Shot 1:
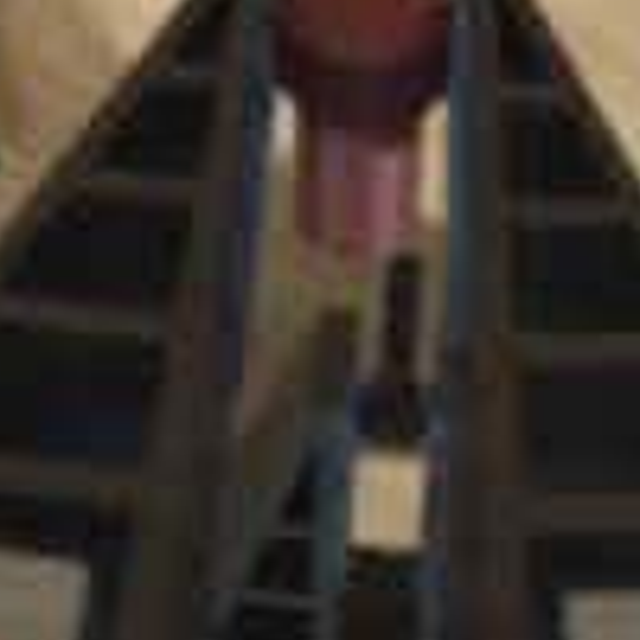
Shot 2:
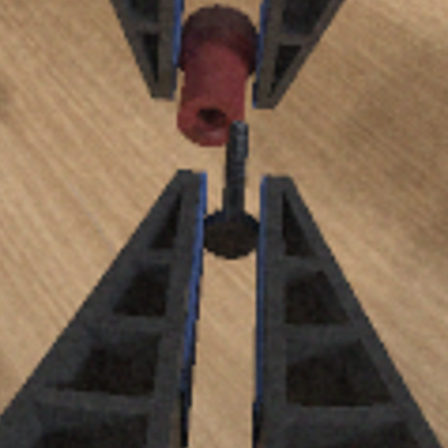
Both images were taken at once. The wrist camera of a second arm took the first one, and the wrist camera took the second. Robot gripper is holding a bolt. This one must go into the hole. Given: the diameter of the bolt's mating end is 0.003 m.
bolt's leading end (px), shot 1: (405, 264)
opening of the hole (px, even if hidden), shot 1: (355, 217)
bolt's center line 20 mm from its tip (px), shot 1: (393, 404)
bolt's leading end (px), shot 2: (238, 127)
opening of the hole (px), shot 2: (210, 122)
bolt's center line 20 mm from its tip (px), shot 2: (231, 228)
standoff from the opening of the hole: 3.1 mm
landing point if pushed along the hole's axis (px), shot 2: (239, 114)
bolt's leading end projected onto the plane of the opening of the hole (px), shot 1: (407, 239)
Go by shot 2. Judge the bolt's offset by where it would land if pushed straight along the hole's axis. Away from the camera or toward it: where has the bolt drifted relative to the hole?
Toward it
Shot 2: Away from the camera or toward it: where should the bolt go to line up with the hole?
Away from it
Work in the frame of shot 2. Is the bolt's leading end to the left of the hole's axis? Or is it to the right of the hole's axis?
right
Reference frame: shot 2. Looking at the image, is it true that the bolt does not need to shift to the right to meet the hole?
Yes
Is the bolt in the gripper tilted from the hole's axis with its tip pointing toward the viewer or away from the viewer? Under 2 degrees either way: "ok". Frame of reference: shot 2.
ok
